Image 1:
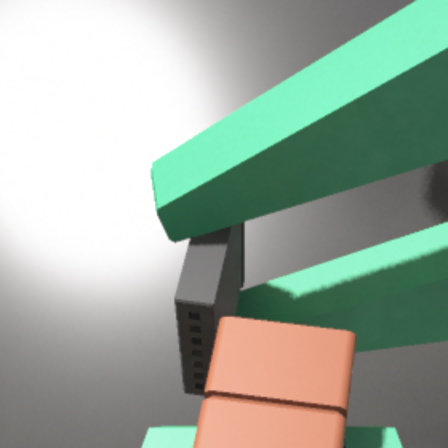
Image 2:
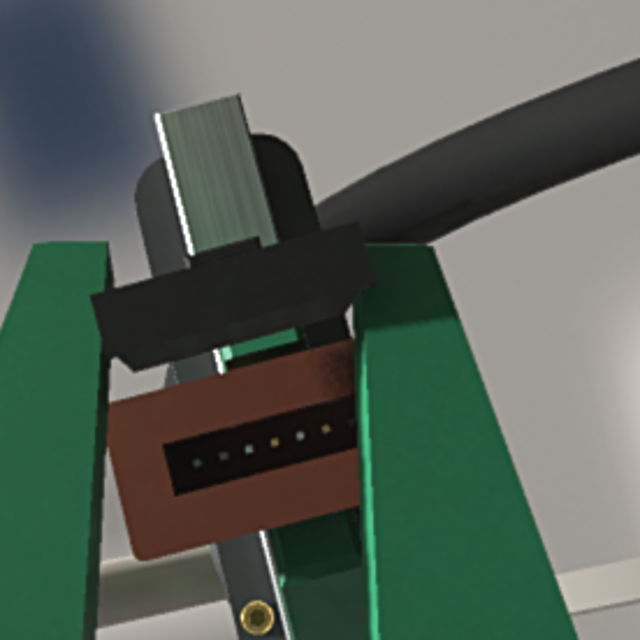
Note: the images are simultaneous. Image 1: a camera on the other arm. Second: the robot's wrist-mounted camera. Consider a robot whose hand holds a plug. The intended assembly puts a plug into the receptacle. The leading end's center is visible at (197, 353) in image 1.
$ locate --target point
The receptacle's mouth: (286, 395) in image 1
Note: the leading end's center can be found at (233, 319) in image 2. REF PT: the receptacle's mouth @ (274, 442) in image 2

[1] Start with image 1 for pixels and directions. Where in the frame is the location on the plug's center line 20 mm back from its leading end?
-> (221, 251)

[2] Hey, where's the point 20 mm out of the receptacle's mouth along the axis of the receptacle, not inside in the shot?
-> (303, 286)

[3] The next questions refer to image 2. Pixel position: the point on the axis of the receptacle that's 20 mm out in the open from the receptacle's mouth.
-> (273, 440)

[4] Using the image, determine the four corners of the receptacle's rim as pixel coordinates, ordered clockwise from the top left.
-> (161, 444), (373, 388), (387, 440), (174, 496)

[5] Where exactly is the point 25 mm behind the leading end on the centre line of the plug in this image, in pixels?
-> (233, 289)

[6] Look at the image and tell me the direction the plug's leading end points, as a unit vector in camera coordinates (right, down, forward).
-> [-0.01, 0.18, 0.98]

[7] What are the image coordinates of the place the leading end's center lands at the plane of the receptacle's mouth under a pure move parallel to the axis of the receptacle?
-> (234, 323)

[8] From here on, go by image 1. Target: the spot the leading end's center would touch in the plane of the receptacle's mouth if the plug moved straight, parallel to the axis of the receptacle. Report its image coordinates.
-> (191, 380)

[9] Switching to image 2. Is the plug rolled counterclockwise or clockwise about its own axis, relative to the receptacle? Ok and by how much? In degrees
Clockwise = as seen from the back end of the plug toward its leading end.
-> Counterclockwise, 1°

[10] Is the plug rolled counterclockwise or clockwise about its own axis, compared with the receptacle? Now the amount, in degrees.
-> Counterclockwise, 1°

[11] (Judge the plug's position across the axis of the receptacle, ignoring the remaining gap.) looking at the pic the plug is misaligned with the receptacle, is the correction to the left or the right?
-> to the right

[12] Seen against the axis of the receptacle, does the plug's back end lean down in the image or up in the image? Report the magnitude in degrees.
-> 0°

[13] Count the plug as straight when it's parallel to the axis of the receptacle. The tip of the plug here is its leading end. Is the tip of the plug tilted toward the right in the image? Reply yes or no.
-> no

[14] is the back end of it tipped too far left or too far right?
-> right

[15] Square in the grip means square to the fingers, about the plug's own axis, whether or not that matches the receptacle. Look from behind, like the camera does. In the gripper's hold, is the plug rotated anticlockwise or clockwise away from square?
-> It's rotated anticlockwise by 16 degrees.

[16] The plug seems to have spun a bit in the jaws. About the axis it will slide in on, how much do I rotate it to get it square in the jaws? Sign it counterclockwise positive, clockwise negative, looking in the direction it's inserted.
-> -16°

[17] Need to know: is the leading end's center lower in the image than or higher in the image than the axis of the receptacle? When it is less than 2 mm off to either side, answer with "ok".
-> Higher
